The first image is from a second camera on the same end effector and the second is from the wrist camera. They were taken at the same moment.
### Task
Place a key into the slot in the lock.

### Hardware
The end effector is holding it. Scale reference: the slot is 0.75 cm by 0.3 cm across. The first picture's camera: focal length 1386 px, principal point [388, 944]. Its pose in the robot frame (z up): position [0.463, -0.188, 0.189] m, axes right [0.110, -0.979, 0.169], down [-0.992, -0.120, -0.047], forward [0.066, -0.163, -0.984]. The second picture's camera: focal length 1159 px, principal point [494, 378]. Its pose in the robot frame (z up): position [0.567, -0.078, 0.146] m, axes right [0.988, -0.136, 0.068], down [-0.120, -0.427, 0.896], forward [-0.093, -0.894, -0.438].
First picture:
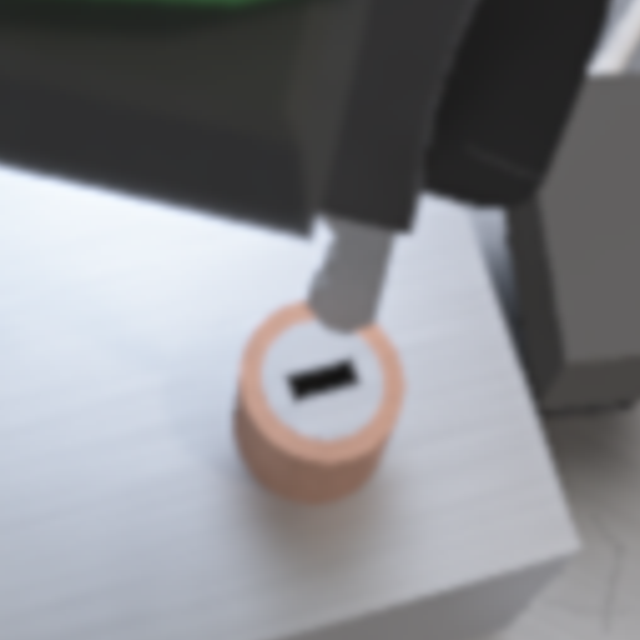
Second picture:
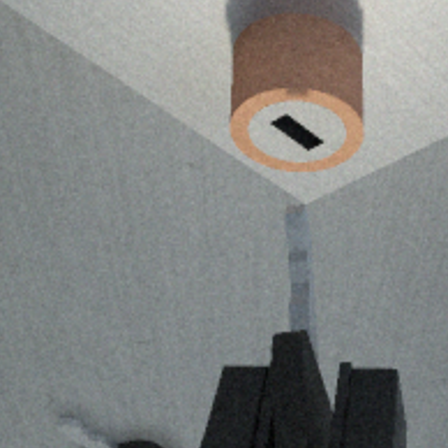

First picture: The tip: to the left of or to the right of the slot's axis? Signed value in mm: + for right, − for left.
0
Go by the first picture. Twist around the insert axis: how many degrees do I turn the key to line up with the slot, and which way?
32°, counterclockwise
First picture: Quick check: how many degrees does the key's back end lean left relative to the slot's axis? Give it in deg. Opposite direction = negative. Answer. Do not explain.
+2
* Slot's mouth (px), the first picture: [323, 380]
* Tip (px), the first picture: [338, 322]
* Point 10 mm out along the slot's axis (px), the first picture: [335, 334]
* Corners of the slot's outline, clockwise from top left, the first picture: [284, 375], [352, 357], [361, 384], [293, 402]
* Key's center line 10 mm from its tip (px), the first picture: [351, 260]
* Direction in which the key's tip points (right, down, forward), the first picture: [-0.15, 0.11, 0.98]
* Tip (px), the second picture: [297, 210]
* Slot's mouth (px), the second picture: [297, 132]
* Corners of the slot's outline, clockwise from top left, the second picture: [269, 122], [286, 113], [325, 141], [308, 150]
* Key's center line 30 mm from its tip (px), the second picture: [308, 420]
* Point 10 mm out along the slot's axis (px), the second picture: [297, 195]
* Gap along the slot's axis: 12 mm
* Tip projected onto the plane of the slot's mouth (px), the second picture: [298, 132]
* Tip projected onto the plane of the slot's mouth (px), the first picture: [322, 379]
